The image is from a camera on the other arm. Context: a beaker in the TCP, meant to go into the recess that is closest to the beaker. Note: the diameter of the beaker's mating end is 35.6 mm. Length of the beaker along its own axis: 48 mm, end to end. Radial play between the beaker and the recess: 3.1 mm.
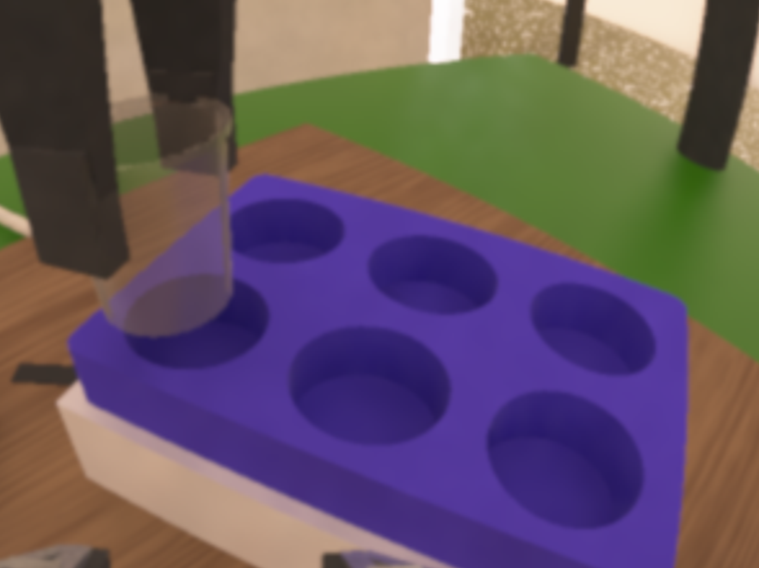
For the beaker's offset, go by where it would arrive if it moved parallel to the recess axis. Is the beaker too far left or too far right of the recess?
left
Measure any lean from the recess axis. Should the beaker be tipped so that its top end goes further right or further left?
right
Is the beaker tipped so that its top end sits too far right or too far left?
left
